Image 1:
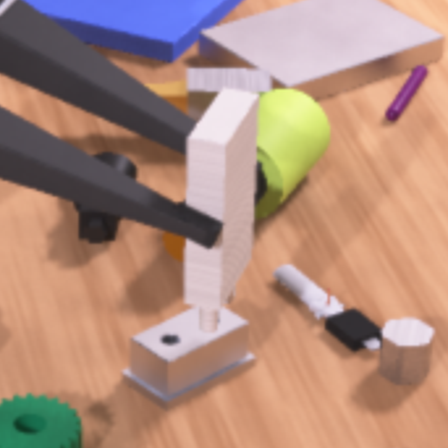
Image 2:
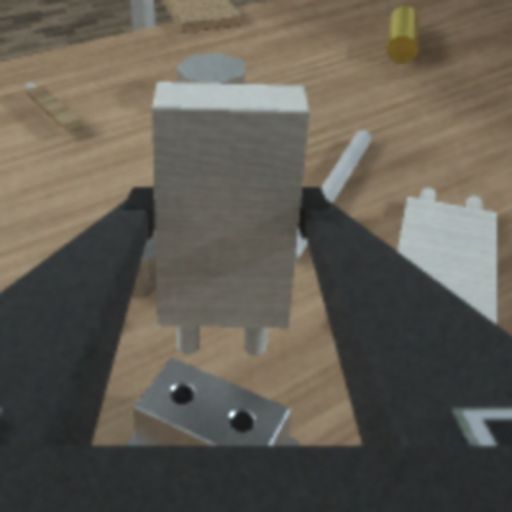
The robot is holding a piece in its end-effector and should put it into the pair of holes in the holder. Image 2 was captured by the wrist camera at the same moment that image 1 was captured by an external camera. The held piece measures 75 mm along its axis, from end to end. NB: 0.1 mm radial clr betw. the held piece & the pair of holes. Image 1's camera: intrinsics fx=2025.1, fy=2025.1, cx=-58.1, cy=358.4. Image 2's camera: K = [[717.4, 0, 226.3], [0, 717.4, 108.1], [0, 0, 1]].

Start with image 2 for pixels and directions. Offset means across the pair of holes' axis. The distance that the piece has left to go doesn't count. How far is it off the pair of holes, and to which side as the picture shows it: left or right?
3 mm to the right

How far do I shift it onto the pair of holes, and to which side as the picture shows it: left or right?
3 mm to the left

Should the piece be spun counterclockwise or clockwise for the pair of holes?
Clockwise

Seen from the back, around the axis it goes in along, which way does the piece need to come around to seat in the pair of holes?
Clockwise

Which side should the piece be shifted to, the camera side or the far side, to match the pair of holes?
The camera side, 10 mm.

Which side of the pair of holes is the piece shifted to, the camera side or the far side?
The far side, 10 mm.

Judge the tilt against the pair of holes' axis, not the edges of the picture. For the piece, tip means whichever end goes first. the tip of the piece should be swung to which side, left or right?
right

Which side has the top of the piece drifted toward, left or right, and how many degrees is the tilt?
Right, 2.0°

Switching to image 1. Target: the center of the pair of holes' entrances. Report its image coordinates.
(189, 329)

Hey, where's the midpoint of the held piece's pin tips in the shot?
(217, 313)

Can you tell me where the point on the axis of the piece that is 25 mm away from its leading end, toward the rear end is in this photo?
(219, 250)

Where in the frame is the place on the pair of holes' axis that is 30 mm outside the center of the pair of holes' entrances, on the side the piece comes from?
(192, 253)

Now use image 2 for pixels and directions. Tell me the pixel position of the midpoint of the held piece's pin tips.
(221, 347)

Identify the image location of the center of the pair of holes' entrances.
(211, 406)

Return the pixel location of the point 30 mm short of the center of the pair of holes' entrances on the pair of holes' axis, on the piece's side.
(210, 321)

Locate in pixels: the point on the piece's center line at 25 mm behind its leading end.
(224, 275)

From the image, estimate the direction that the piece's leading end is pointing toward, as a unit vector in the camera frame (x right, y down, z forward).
[-0.03, 0.88, 0.48]

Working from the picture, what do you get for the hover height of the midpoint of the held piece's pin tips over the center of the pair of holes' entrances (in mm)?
10

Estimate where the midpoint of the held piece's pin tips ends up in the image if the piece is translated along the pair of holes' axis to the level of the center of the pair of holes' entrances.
(221, 375)

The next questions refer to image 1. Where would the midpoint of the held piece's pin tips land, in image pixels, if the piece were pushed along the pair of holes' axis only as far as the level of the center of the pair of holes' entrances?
(216, 339)

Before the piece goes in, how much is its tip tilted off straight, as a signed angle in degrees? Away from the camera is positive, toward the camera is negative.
+1.9°

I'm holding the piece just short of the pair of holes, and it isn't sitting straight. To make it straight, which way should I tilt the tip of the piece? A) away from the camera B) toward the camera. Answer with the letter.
B
